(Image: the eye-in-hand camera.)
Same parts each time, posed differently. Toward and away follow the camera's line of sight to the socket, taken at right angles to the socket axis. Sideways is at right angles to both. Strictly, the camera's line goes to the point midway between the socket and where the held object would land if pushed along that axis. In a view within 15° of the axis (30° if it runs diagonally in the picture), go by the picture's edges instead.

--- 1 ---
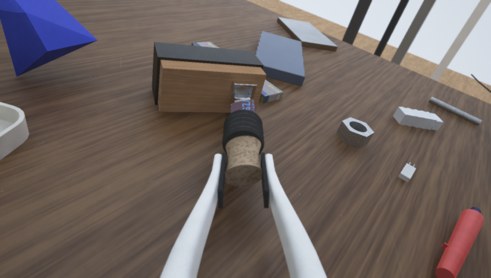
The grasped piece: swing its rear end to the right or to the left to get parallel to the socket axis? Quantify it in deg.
Right, 14°
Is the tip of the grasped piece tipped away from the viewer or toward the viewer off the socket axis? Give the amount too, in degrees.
Away, 12°
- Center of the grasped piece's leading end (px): x=243, y=103
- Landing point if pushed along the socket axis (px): x=238, y=94

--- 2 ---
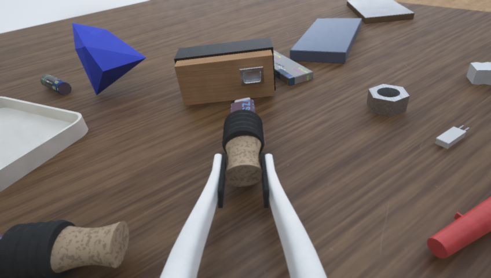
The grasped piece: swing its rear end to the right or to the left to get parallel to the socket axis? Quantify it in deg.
Right, 2°
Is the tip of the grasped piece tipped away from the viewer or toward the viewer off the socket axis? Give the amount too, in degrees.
Toward, 1°
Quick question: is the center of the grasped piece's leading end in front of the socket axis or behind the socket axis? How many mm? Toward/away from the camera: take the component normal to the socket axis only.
Behind, 8.2 mm
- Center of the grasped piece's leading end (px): x=243, y=103
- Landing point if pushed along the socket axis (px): x=242, y=86

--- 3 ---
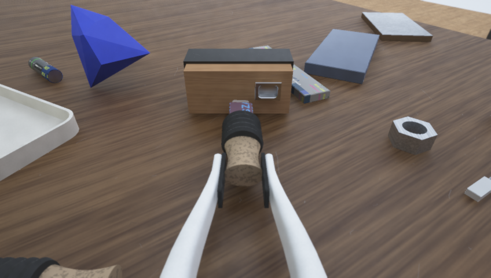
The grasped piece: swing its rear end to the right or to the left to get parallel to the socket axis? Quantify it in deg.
Left, 2°
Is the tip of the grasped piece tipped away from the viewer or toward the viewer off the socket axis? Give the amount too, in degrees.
Away, 1°
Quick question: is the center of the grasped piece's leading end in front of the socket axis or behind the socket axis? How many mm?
Behind, 8.0 mm
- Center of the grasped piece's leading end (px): x=240, y=104
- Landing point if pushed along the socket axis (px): x=240, y=102

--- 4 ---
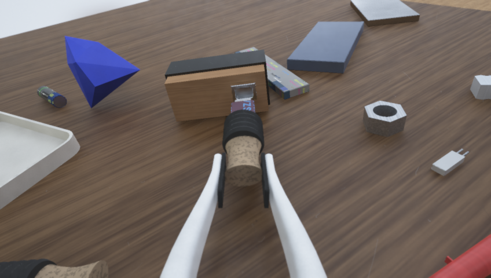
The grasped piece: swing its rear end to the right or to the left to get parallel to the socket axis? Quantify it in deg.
0°
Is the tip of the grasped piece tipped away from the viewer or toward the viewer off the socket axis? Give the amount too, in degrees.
0°
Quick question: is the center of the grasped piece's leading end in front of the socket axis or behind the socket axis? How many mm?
Behind, 0.2 mm
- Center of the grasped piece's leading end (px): x=243, y=103
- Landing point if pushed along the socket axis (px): x=243, y=93
